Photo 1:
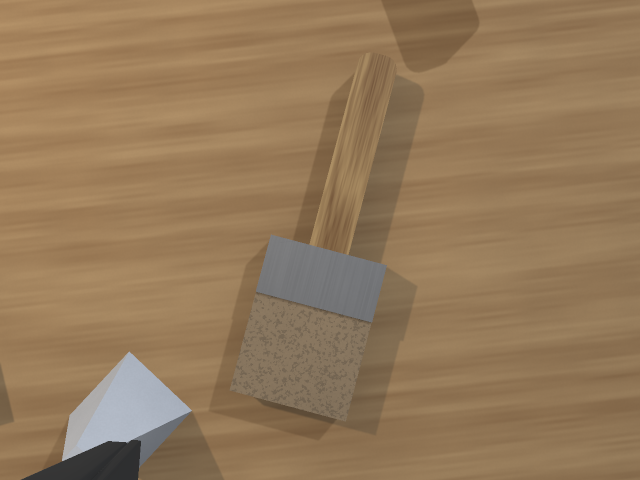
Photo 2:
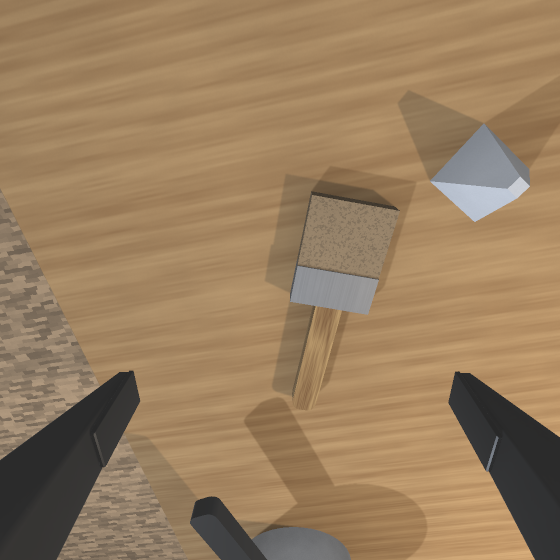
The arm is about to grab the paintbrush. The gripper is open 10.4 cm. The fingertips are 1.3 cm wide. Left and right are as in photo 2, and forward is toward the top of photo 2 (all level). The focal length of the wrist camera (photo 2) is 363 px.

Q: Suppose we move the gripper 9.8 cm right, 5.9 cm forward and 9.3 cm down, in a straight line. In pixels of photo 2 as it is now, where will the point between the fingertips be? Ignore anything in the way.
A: [491, 167]

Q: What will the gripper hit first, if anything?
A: Nothing
